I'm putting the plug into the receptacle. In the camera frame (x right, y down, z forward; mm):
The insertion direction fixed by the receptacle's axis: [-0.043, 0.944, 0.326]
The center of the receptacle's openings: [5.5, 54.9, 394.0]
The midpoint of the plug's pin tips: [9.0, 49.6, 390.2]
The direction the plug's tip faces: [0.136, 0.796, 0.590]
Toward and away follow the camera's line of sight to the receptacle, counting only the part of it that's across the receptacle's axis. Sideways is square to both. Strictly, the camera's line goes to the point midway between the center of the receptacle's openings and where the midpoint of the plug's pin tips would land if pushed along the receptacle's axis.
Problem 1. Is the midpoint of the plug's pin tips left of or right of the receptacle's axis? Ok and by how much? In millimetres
3 mm right
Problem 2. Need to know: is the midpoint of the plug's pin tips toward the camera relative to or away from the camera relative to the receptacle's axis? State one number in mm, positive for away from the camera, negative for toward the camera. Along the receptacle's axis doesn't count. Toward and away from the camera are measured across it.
-2
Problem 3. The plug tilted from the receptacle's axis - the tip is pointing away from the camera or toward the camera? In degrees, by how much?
18.0° away
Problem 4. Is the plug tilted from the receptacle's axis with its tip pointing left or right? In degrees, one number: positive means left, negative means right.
-9.4
